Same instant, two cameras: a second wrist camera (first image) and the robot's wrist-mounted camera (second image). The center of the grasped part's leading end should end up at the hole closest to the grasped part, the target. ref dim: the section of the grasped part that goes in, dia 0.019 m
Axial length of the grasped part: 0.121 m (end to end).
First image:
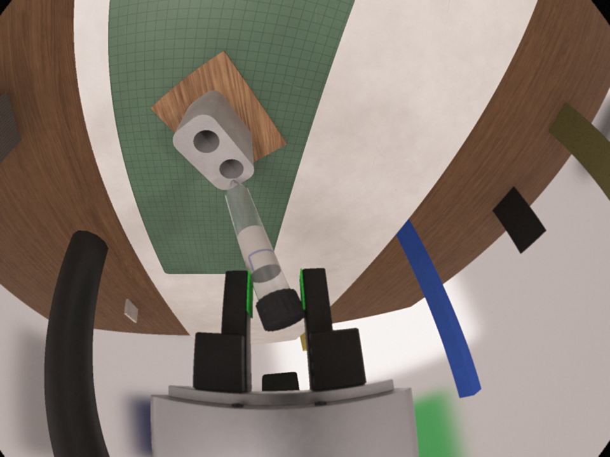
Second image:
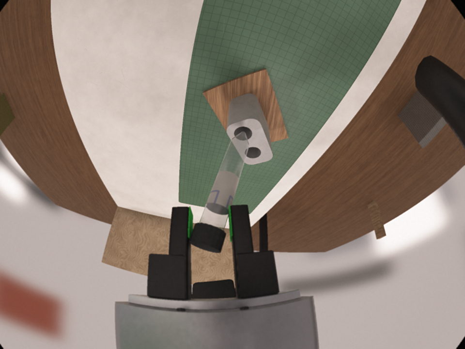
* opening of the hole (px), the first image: [231, 169]
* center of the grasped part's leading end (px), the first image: [233, 181]
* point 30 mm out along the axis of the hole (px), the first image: [230, 193]
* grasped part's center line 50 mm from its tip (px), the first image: [247, 224]
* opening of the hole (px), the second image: [243, 133]
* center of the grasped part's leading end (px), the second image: [243, 133]
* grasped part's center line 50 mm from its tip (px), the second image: [231, 168]
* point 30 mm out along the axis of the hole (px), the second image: [243, 152]
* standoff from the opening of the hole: 8.0 mm
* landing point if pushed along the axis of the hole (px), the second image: [243, 128]
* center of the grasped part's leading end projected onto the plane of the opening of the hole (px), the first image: [233, 176]
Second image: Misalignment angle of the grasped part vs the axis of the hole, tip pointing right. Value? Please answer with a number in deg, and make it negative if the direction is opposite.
12
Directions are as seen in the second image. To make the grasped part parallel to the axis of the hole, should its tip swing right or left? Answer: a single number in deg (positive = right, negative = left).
-12
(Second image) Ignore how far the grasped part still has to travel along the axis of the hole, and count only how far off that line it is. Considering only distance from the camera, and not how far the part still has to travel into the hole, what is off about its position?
It is too close to the camera
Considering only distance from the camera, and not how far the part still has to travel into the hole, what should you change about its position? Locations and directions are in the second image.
Move it farther from the camera
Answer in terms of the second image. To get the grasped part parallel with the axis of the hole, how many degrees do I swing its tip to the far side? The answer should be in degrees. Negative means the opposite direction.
0
